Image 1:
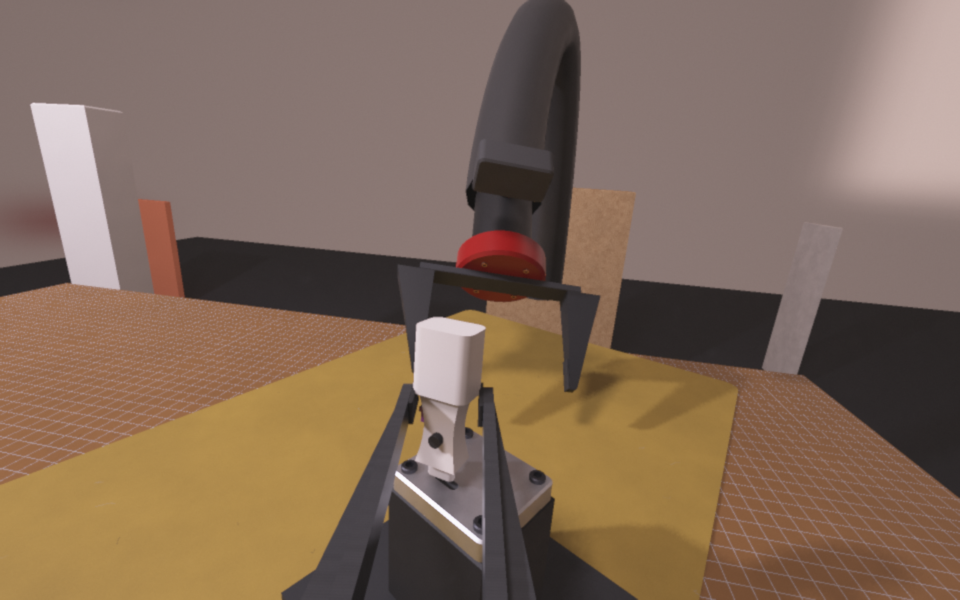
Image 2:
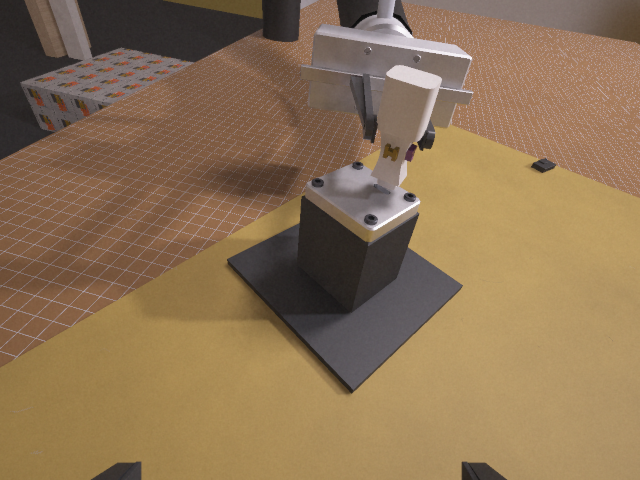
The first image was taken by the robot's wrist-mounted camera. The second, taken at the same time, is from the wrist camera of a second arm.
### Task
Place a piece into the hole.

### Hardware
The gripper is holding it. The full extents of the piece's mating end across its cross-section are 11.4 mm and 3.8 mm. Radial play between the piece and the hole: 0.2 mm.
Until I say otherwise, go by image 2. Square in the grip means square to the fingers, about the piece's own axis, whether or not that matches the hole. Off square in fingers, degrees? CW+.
+25°
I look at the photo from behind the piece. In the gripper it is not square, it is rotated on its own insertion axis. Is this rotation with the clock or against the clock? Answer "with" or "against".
with
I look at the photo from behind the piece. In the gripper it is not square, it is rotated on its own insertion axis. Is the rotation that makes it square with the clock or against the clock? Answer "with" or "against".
against
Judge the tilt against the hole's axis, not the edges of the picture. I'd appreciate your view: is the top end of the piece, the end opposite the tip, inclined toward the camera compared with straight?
Yes
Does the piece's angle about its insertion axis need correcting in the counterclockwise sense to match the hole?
No.
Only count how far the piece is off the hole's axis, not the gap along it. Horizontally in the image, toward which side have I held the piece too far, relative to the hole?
The right.
